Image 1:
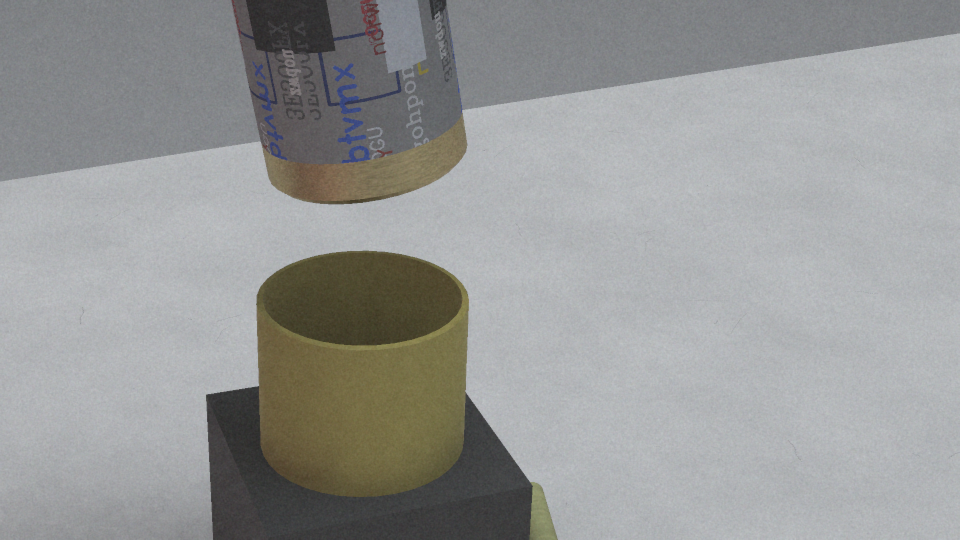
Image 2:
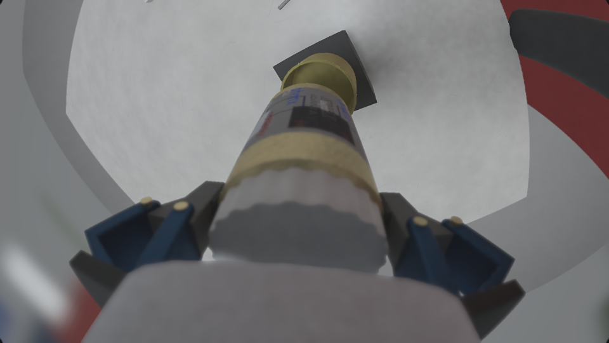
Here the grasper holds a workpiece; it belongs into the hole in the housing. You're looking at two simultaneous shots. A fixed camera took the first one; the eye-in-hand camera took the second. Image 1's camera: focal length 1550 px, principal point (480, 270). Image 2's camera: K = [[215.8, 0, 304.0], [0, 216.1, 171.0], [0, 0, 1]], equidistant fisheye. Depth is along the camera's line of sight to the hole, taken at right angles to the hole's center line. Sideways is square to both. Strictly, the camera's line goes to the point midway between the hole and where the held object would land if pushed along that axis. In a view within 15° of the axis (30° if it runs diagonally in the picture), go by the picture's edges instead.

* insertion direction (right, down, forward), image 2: [0.21, -0.60, 0.77]
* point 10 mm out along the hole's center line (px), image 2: (315, 101)
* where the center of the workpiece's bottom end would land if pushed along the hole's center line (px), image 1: (368, 287)
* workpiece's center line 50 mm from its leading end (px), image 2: (303, 169)
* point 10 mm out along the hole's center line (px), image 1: (363, 266)
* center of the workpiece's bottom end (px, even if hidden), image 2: (307, 125)
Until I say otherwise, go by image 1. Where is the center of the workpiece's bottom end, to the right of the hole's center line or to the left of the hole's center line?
right
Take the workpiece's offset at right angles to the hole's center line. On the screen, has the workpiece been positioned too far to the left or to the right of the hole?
It has been positioned too far to the right.
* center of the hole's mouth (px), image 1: (363, 296)
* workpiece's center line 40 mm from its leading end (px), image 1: (345, 33)
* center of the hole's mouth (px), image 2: (317, 97)
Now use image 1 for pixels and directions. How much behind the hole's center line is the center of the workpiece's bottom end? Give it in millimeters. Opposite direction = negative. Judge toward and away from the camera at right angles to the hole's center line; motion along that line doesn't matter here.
+6.0
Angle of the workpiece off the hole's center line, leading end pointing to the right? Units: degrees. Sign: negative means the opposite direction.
+10
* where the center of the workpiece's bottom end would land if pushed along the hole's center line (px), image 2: (316, 104)
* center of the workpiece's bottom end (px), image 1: (369, 164)
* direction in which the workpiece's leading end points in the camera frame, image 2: [0.04, -0.60, 0.80]
